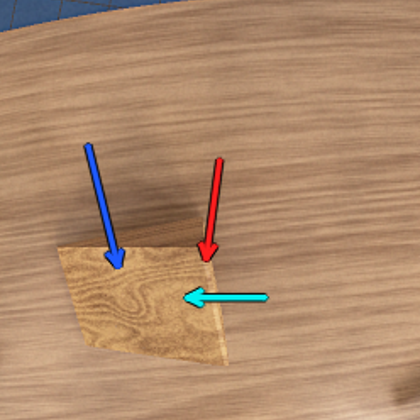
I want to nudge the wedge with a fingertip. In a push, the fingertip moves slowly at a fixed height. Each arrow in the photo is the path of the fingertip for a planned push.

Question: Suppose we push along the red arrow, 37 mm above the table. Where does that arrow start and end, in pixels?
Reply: From [219, 160] to [206, 258]

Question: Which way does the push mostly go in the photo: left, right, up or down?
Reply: down

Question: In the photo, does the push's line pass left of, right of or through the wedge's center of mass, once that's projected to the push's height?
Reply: Right of it

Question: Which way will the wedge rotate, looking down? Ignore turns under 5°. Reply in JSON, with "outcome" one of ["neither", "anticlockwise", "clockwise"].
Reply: {"outcome": "clockwise"}
